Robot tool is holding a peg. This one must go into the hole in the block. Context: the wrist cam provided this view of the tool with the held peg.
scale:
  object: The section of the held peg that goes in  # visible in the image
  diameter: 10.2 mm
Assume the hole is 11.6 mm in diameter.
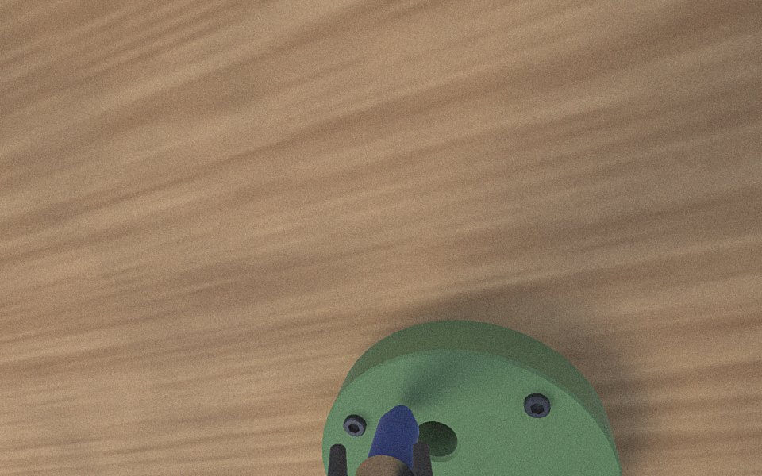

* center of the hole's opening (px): [435, 441]
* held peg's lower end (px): [401, 415]
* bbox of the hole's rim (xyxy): [413, 423, 457, 459]
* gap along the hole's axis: 3 mm
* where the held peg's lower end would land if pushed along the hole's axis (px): [404, 406]

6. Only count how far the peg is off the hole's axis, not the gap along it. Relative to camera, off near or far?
Near

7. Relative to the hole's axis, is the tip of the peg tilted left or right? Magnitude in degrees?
1° left

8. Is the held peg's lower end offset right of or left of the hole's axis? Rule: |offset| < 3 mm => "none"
left

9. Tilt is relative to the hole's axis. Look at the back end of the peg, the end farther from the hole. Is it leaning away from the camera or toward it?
Toward it
